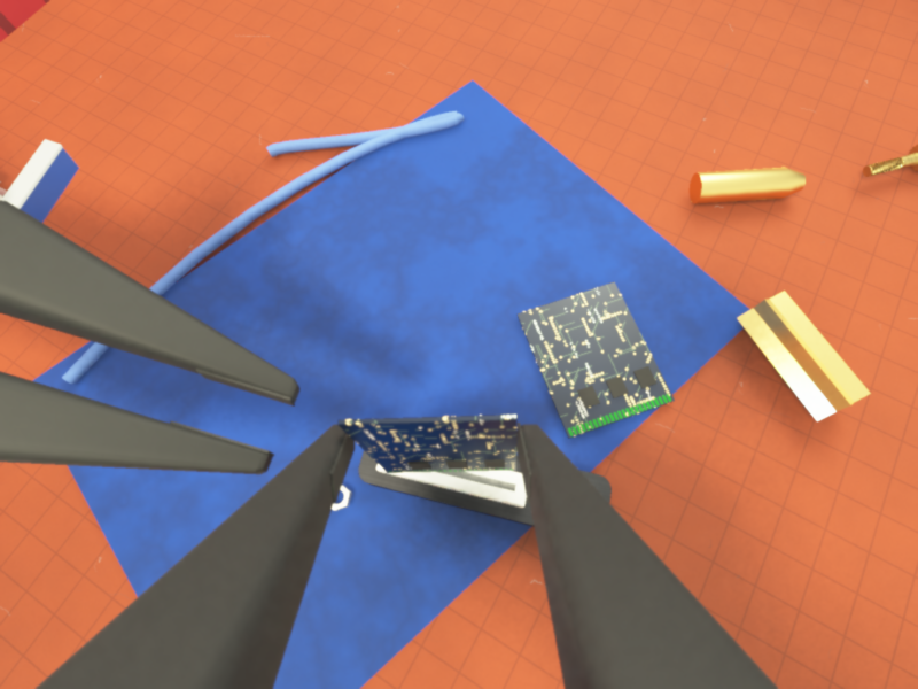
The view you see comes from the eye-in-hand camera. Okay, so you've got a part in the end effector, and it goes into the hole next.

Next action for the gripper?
Tilt the part's top 3° to the right and 5° toward the bottom of the picture, pivoting on its bottom. Turn it 14° clockwise, as seen from its top. Then push it straight in.
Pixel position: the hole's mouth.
(452, 472)
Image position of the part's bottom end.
(451, 469)
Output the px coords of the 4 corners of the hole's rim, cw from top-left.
(391, 453), (516, 484), (515, 491), (389, 460)
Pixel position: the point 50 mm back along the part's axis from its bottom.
(433, 434)
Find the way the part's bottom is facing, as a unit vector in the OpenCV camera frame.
[0.10, 0.44, 0.89]
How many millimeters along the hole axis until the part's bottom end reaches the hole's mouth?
Can't tell exactly when looking along the axis: probably 0 to 19 mm. A side view would settle it.
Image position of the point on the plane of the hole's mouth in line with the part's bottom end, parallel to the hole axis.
(452, 472)
